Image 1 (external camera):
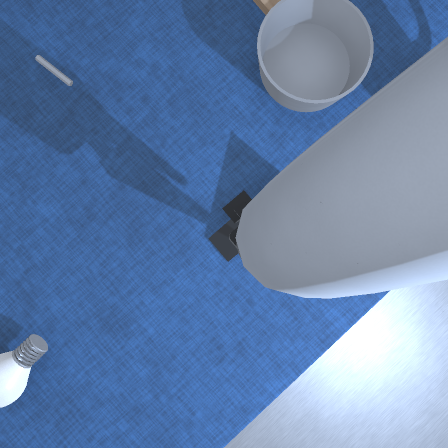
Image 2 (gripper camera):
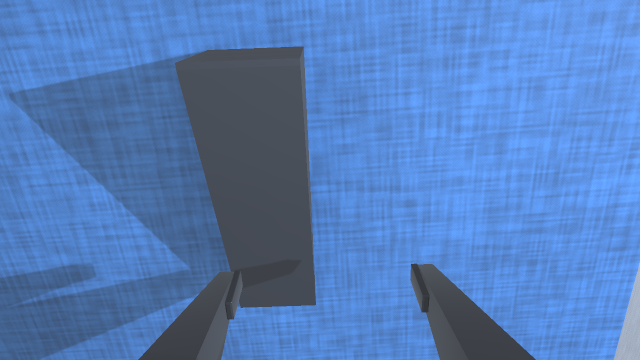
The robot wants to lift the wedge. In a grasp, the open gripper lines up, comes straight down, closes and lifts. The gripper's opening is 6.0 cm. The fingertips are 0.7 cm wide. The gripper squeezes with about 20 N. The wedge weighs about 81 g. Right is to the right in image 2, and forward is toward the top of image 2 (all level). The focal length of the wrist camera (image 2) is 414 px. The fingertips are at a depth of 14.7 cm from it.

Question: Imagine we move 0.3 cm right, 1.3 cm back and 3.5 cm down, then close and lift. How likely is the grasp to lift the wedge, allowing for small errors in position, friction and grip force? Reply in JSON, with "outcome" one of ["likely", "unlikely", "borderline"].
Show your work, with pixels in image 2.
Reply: Open fingertips: (263, 255) and (398, 250)
Their height above the table: 0.4 cm
Way in: a finger hits the wedge at (259, 261).
Answer: {"outcome": "unlikely"}
